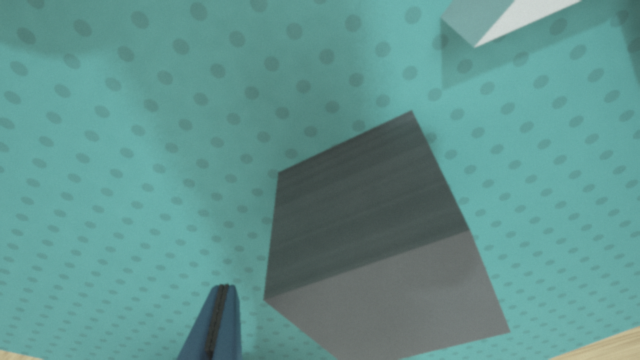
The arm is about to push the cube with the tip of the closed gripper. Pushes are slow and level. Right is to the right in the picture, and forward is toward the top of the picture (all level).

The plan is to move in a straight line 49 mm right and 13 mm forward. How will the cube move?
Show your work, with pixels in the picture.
The push goes from [226, 291] to [362, 267].
In the picture, it goes mostly right.
The center of mass is at [381, 243].
The push's line passes below the center of mass.
Pushing right, below the center of mass, turns it counterclockwise.
Answer: It slides, and turns counterclockwise by about 20° (seen from above).
